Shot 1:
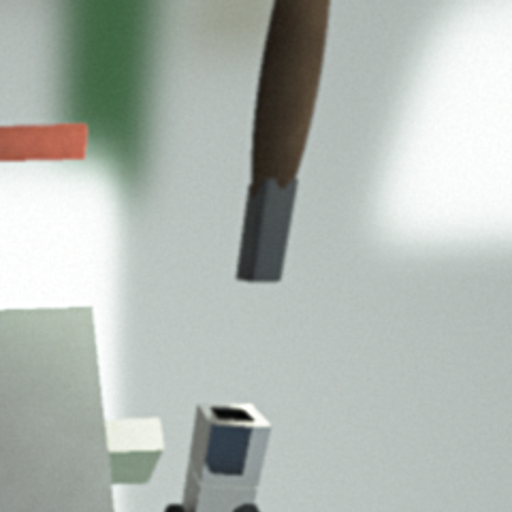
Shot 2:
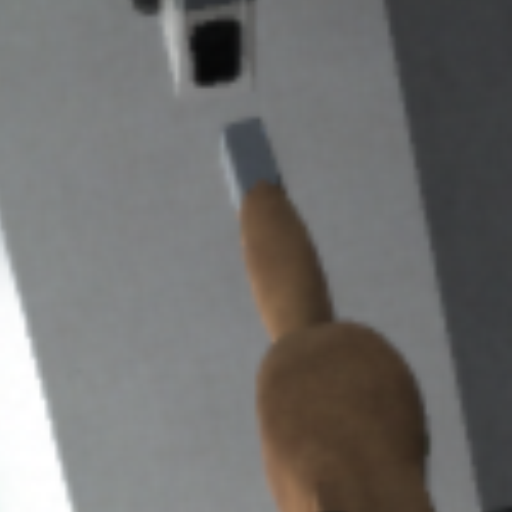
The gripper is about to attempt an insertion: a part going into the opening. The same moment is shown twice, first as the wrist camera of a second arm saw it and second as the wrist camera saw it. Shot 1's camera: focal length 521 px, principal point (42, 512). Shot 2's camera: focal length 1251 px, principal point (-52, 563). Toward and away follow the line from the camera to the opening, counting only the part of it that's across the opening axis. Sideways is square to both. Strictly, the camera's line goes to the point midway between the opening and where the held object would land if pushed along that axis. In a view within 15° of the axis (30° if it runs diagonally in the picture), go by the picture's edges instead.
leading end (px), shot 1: (257, 280)
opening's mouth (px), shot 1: (232, 414)
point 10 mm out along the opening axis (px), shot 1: (244, 350)
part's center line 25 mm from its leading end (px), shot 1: (291, 58)
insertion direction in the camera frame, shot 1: [-0.02, 0.89, 0.46]
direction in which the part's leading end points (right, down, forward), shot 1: [0.02, 0.89, 0.46]
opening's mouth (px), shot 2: (216, 53)
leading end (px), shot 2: (242, 147)
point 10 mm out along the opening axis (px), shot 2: (229, 99)
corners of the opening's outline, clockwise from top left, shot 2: (192, 25), (240, 17), (240, 79), (194, 86)
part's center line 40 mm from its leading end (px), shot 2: (328, 402)
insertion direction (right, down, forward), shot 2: [-0.01, -0.78, 0.62]
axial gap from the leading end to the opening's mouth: 19.8 mm
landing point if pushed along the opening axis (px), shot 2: (216, 52)
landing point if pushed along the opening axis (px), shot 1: (232, 414)

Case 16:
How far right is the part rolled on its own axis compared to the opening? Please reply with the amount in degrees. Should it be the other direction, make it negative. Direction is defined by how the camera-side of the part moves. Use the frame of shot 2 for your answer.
-6

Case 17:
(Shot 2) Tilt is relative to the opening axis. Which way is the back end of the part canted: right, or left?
It's canted right.

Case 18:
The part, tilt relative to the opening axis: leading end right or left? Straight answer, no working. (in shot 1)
right

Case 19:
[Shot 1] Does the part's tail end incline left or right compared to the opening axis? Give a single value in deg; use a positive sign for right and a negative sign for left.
-2
